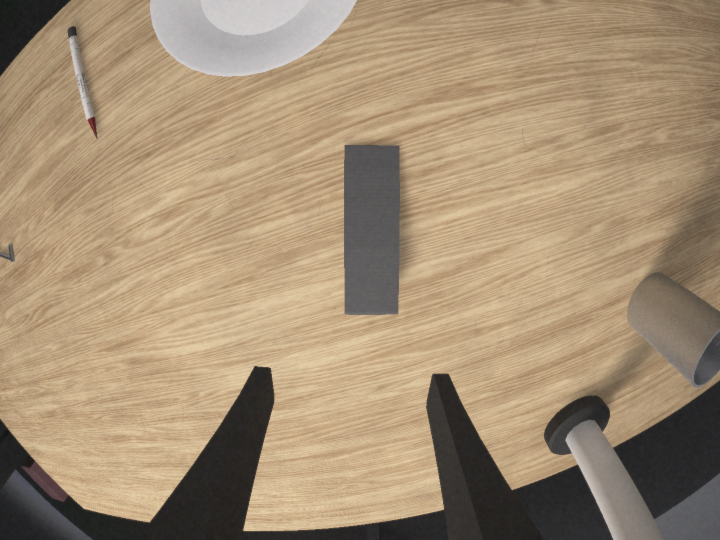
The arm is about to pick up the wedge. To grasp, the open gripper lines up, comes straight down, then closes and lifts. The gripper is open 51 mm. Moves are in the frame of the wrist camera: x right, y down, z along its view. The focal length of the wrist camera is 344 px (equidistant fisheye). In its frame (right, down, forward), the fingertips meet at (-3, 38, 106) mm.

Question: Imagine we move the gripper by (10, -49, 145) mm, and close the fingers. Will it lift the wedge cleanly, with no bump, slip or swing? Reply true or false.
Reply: true

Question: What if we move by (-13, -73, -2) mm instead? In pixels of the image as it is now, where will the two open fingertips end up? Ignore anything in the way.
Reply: (233, 160) and (389, 162)

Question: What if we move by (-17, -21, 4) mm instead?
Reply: (225, 316) and (376, 324)

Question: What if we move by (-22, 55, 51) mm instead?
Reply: (262, 447) and (361, 454)

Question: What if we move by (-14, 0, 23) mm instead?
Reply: (252, 362) and (381, 370)
